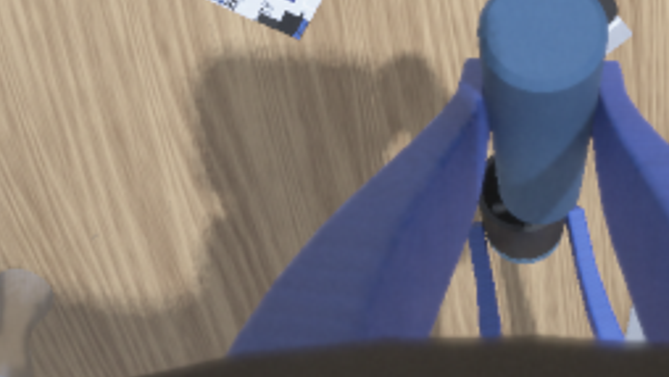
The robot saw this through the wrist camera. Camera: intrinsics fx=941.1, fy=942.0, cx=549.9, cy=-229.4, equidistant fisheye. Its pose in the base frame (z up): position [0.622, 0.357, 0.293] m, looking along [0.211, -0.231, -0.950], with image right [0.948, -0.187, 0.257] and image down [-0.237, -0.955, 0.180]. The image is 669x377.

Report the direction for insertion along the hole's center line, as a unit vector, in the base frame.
[0.00, -0.78, -0.62]
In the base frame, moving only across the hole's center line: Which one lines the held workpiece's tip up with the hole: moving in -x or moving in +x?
-x
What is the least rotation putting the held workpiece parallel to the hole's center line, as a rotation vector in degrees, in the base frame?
[0, 0, 0]
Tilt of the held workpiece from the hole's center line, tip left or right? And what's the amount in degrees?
0.0 deg
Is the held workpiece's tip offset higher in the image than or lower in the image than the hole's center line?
Lower
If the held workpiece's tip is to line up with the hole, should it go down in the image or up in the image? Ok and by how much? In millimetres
Up, 2.7 mm
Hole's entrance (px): (522, 187)
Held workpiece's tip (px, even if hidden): (540, 186)
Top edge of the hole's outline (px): (522, 150)
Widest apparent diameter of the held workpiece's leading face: 70 px
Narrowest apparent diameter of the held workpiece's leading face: 65 px
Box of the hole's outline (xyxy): [481, 150, 562, 226]
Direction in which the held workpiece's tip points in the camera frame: [-0.01, 0.63, 0.77]
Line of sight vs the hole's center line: 13.9 deg
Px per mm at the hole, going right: 4.2
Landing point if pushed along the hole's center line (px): (539, 198)
